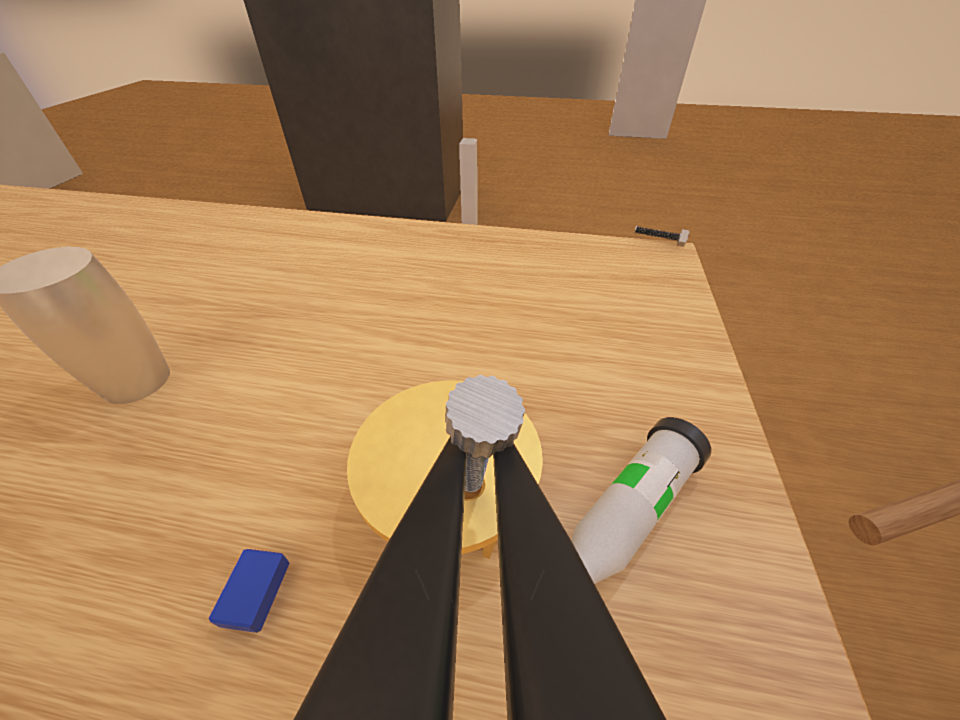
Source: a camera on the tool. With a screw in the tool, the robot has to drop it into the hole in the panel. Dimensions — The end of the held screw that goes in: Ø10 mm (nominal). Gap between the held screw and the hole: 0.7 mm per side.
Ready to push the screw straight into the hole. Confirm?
No. Swing the screw's tail end 5.3° to the left and 7.5° away from the viewer, pivoting on its bottom. Move the screw 1.1 mm to the left. Then guide it straight in.
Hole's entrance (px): (468, 484)
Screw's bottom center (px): (470, 480)
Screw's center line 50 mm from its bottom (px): (483, 418)
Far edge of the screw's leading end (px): (470, 469)
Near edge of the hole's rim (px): (468, 497)
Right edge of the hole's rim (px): (481, 483)
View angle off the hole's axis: 28.9°
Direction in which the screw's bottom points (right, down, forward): [-0.10, 0.62, 0.78]
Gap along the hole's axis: 2.2 mm
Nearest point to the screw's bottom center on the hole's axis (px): (467, 481)
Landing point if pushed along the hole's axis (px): (470, 483)
